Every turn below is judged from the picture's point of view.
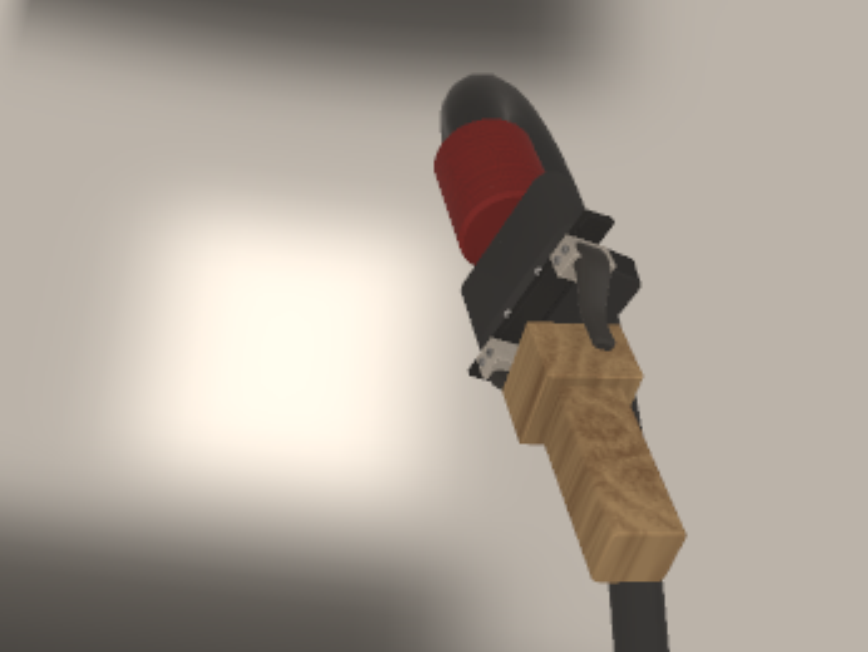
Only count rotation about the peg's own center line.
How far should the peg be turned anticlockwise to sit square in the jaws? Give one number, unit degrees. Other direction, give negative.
-16
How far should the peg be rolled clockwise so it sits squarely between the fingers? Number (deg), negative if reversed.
16
